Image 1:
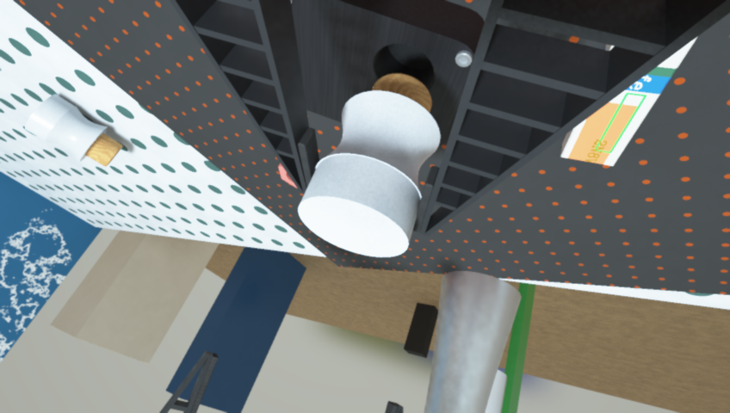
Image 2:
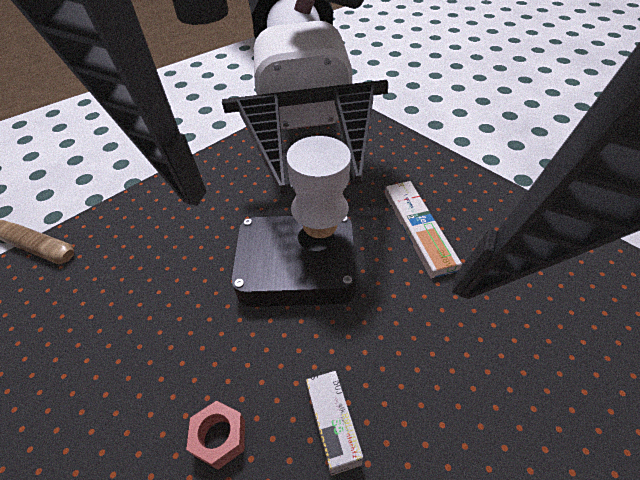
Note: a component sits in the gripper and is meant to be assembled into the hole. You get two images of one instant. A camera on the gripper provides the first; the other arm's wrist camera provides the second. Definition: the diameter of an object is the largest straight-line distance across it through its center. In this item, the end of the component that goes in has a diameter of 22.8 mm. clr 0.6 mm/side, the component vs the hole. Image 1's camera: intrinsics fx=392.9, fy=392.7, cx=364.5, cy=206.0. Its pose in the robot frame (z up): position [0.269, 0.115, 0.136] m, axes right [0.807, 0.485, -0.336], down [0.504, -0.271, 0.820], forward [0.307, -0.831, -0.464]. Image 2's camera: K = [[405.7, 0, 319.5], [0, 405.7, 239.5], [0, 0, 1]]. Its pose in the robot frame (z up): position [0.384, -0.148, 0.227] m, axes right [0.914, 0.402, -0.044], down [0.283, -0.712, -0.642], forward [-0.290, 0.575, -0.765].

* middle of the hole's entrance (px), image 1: (403, 71)
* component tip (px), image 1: (402, 97)
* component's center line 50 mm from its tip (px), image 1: (359, 209)
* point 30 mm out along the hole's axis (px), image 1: (378, 128)
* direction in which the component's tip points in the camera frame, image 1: [0.31, -0.83, 0.47]
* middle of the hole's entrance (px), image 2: (315, 236)
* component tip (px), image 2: (320, 225)
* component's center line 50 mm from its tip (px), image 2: (318, 165)
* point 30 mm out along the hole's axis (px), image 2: (313, 205)
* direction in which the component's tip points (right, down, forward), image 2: [0.01, 0.64, 0.76]
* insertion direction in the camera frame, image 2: [0.04, 0.64, 0.77]
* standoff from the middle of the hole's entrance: 11.8 mm
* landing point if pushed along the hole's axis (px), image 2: (320, 237)
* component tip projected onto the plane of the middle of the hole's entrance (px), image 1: (411, 75)
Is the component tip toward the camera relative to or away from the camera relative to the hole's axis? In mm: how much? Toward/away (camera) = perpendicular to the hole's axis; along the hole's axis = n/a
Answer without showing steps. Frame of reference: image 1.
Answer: away, 0.3 mm
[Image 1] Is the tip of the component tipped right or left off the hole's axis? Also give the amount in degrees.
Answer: left, 2°
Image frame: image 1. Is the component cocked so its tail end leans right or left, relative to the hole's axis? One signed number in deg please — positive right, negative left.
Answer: 2
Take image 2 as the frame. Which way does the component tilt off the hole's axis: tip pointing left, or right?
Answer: left
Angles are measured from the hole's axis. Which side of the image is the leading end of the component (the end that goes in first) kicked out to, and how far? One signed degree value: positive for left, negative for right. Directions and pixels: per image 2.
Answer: 2°
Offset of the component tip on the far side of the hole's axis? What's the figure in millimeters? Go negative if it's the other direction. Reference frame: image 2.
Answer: -0.8
